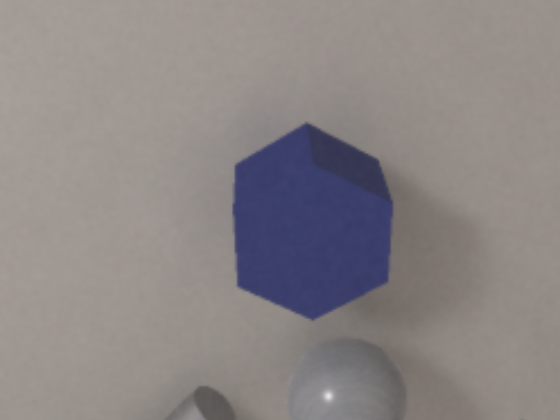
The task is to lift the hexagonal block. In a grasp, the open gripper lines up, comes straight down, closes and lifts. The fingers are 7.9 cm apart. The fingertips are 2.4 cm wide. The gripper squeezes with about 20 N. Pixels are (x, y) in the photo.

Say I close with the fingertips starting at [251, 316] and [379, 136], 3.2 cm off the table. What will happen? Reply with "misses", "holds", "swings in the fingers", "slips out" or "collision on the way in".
holds
